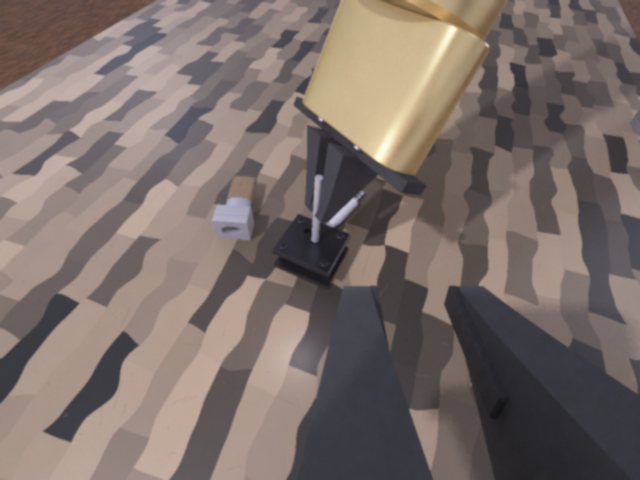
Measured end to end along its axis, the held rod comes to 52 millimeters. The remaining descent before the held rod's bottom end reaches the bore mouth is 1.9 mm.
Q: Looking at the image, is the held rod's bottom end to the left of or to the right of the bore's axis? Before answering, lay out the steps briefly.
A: Tip at (315, 239), bore at (307, 231)
Gap along the axis ≈ 1.9 mm
Pushed straight in, it lands at (315, 241)
Its miss has a component of 7.4 px right
Scale that way ≈ 1.47 px/mm
Offset = 7.4 / 1.47 = 5.0 mm
So: right
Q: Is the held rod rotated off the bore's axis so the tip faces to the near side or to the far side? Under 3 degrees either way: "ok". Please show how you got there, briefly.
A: If it were straight, the held rod would be seen about 38° from end-on
It's seen about 42° from end-on
Its upper end leans 42 - 38 = 4° to the far side, so its tip points to the near side
So: near side
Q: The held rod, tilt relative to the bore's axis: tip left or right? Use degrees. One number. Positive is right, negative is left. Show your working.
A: Tip at (315, 239)
50 mm back along its center line: (318, 180)
If it were straight, that would be at (316, 184)
The difference has a component of 2.2 px right
At about 1.78 px/mm, that's 2.2 / 1.78 = 1.2 mm
Its upper end leans asin(1.2 / 50) = 1° that way, so its tip points left
So: -1
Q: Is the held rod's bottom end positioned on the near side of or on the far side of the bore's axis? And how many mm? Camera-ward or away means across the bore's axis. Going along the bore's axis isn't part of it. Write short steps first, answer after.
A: Tip at (315, 239), bore at (307, 231)
Gap along the axis ≈ 1.9 mm
Pushed straight in, it lands at (315, 241)
Its miss has a component of 9.6 px to the near side
Scale that way ≈ 1.15 px/mm
Offset = 9.6 / 1.15 = 8.3 mm
So: 8.3 mm to the near side
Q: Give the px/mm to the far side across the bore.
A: 1.1
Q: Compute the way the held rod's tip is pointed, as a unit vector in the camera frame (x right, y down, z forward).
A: [-0.05, 0.67, 0.74]
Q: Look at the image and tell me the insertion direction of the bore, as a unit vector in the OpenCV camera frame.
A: [-0.03, 0.61, 0.79]
